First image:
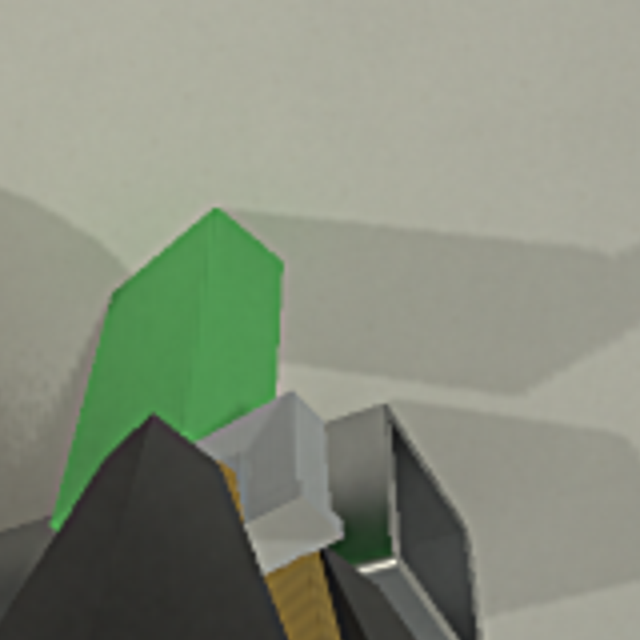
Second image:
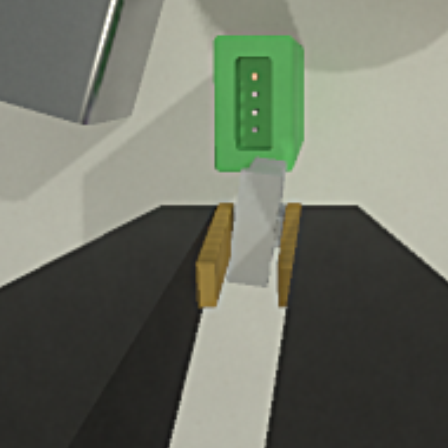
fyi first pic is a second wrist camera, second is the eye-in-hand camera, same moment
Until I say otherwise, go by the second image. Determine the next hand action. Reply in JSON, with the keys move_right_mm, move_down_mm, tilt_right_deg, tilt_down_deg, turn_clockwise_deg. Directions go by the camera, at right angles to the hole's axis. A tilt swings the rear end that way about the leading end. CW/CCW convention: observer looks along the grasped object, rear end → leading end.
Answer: {"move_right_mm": -1.9, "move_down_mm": -16.5, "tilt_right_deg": 0, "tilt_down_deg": -3, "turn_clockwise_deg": -8}
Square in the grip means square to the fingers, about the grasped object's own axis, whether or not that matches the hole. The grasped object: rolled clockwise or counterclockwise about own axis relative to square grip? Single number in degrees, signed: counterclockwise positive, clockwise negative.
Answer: -8
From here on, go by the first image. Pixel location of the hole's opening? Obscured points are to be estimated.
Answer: (156, 515)
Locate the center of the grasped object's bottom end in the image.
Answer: (248, 437)
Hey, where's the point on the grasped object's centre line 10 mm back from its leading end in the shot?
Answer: (247, 509)
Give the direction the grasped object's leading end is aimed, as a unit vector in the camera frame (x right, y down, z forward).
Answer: [0.14, -0.50, 0.86]
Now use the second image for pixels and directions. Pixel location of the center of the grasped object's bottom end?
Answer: (265, 202)
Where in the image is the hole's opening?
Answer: (253, 103)
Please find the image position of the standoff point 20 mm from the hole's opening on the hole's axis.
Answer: (236, 111)
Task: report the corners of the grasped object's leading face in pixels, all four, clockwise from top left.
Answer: (254, 156), (287, 160), (275, 248), (243, 243)
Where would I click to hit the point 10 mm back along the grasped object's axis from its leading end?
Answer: (258, 219)
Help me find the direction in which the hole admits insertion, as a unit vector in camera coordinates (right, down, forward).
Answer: [0.00, -0.03, 1.00]
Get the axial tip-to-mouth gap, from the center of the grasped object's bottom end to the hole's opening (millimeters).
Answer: 0.6 mm
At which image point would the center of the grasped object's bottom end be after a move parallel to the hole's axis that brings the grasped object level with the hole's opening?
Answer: (265, 201)
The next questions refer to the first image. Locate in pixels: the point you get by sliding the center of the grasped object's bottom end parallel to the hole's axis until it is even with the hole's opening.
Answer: (249, 433)
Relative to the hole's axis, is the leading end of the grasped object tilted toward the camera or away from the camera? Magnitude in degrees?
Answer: away, 2°
